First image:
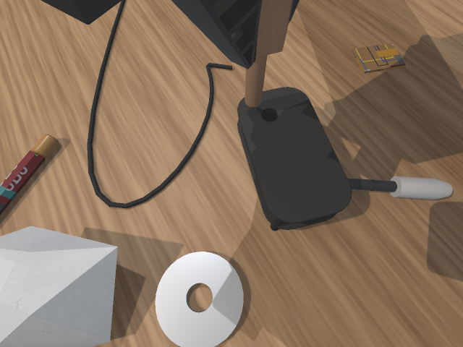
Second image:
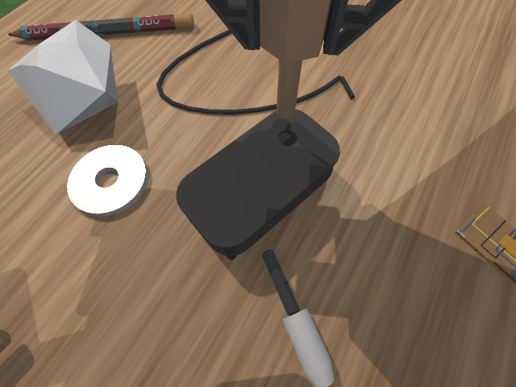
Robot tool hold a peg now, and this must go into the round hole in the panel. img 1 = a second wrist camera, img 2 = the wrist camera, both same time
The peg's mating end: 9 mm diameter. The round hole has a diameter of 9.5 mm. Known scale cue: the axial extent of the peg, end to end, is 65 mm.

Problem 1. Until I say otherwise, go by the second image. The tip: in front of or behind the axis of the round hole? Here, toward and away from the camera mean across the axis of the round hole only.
Behind

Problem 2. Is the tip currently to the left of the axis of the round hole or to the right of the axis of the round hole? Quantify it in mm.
Left, 2.4 mm

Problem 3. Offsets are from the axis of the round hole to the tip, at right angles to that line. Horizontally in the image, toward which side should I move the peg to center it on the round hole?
The right.

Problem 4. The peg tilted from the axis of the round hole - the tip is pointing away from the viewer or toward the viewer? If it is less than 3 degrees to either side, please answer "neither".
neither
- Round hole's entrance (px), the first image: (269, 114)
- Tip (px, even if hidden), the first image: (252, 101)
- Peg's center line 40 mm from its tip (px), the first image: (258, 33)
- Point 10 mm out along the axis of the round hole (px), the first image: (271, 102)
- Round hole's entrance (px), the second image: (287, 137)
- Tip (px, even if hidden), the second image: (285, 112)
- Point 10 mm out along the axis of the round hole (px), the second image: (289, 124)
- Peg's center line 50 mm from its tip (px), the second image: (296, 7)
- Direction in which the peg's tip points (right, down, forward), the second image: [0.02, 0.41, 0.91]
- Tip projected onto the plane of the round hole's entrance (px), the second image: (284, 121)
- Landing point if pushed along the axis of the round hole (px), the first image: (252, 109)

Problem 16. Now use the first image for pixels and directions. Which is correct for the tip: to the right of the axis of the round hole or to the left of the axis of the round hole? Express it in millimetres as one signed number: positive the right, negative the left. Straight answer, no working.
-9.9

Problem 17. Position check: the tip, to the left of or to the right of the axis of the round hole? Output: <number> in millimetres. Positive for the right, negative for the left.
-9.9
